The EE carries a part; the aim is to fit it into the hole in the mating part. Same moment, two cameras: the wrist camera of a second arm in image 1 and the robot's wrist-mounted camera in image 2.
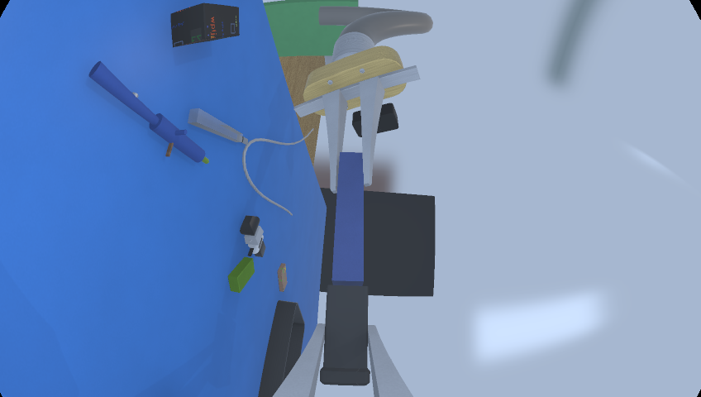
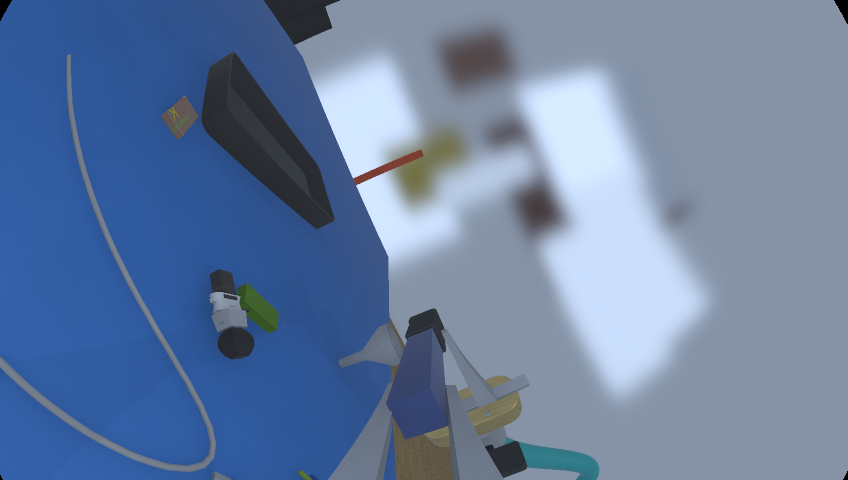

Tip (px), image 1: [347, 284]
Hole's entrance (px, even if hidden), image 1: [347, 289]
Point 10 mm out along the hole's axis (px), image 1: [348, 273]
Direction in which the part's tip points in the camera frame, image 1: [-0.03, 0.85, -0.52]
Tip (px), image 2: [425, 344]
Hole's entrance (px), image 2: [425, 343]
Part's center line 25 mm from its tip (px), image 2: [424, 355]
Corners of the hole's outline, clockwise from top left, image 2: [408, 336], [432, 326], [443, 349], [418, 359]
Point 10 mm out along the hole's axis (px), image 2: [425, 347]
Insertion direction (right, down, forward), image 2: [0.04, 0.03, 1.00]
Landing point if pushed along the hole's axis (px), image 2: [425, 342]
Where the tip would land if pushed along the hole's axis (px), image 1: [347, 290]
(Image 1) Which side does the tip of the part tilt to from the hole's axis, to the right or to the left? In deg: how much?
0 degrees
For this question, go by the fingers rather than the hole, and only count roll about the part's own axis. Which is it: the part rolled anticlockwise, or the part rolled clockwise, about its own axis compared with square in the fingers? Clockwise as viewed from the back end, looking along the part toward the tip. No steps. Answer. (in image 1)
Anticlockwise
